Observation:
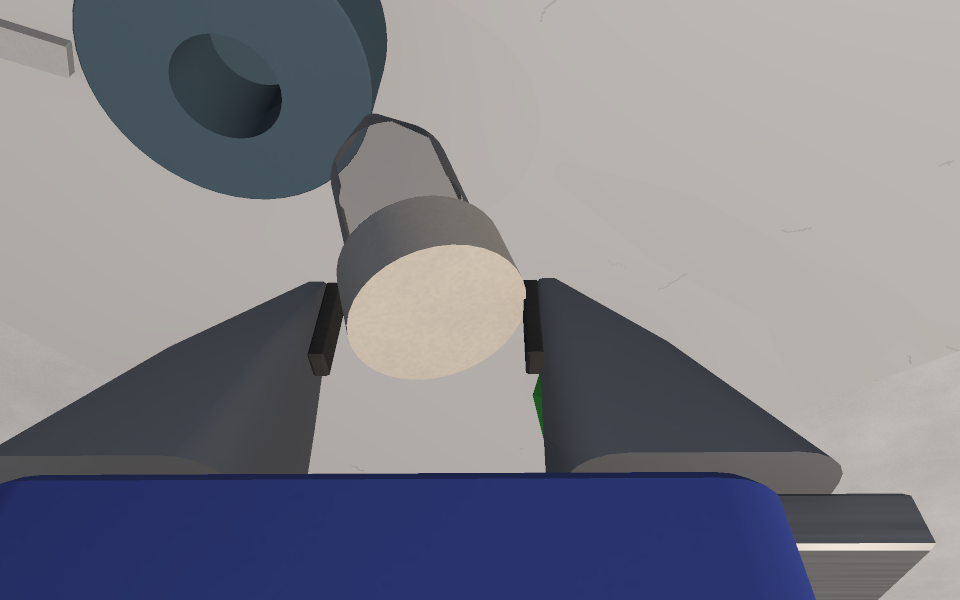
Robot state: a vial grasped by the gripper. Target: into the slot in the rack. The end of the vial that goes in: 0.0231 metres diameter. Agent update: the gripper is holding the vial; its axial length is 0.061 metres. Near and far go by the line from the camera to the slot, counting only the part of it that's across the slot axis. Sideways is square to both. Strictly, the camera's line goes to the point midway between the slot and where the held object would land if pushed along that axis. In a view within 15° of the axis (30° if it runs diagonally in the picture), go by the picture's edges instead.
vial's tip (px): (373, 125)
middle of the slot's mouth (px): (226, 89)
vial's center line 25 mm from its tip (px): (394, 188)
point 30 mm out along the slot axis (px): (177, 164)
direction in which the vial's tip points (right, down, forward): [-0.28, -0.67, 0.69]
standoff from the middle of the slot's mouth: 4.0 mm
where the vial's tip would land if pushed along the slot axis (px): (375, 116)
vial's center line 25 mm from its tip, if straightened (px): (356, 191)
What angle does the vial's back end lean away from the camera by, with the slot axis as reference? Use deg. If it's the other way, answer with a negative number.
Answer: -9.2
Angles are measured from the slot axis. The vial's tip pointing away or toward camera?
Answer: away
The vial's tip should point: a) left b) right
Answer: b
